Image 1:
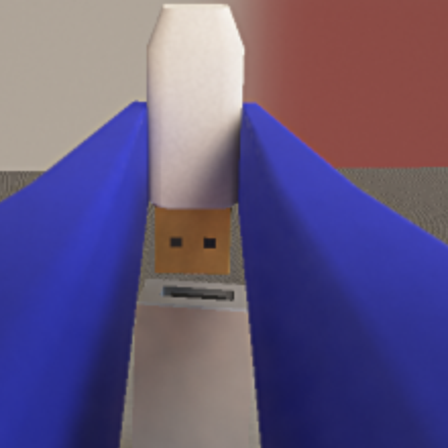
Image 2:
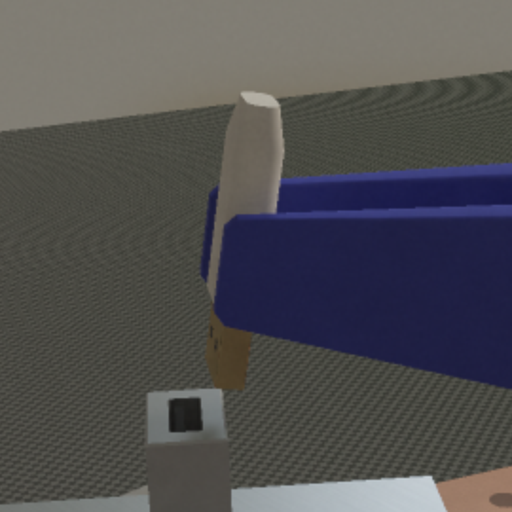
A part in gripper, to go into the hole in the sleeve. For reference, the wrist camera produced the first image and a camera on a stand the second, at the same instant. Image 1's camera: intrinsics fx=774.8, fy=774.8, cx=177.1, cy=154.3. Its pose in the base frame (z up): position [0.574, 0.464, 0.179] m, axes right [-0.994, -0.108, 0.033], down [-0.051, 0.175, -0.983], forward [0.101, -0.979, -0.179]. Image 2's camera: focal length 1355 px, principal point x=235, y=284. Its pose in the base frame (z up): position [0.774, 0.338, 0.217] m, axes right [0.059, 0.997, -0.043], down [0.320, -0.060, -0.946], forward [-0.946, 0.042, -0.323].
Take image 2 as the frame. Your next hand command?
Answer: Swing the part's upper end 10° left, pivoting on its tip. Twist it 5° clockwise, as seen from its upper end. Move the part 6.2 mm left and 0.5 mm to the far side. Then slide it straight in.
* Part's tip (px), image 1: x=192, y=268
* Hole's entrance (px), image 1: x=197, y=293
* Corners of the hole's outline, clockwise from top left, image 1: x=163, y=285, x=235, y=290, x=233, y=301, x=159, y=295
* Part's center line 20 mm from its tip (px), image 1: x=193, y=152
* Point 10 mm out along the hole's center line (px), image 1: x=200, y=237
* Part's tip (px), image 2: x=223, y=374
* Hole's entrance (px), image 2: x=185, y=414
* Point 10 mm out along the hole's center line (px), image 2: x=181, y=353
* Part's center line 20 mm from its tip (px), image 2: x=240, y=248
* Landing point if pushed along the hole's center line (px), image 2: x=225, y=413
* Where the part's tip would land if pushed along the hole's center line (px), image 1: x=190, y=306
